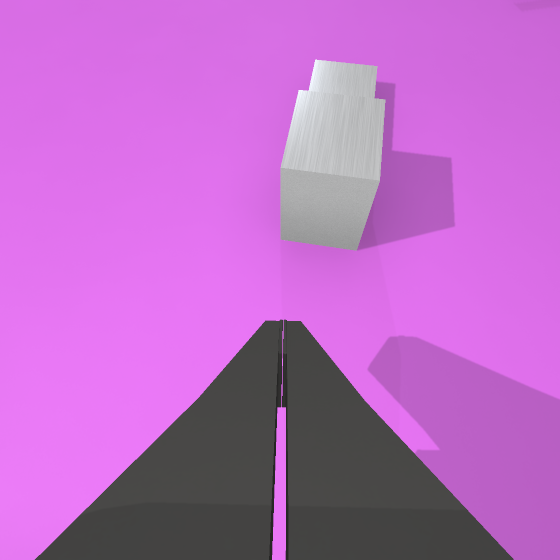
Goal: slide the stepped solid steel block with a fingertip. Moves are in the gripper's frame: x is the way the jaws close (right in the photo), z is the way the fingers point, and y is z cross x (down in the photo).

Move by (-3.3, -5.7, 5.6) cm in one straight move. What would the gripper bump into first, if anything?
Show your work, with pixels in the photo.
Path of the gripper's tip: (282, 343) to (205, 155)
Height above the table: 4.6 cm to 4.6 cm
Nothing is in the way.
Answer: Nothing
